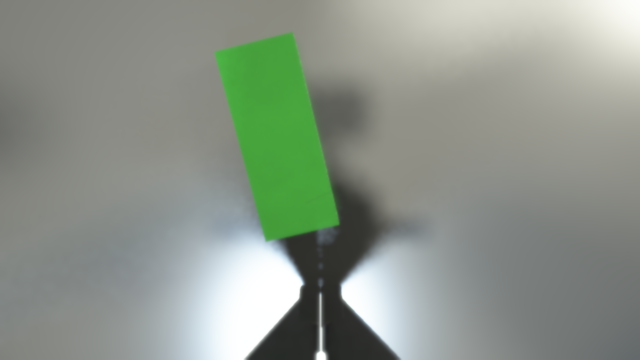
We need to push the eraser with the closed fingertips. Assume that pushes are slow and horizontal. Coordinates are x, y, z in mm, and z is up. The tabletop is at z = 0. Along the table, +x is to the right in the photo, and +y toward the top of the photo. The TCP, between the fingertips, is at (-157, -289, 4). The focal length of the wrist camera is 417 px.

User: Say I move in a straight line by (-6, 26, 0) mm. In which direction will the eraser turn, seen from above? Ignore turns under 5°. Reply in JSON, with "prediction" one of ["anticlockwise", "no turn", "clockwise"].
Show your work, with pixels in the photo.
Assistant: The push goes from (320, 298) to (300, 217).
In the photo, it goes mostly up.
The center of mass is at (280, 139).
The push's line passes through the center of mass.
Pushing up, through the center of mass, slides it with almost no turn.
Answer: {"prediction": "no turn"}
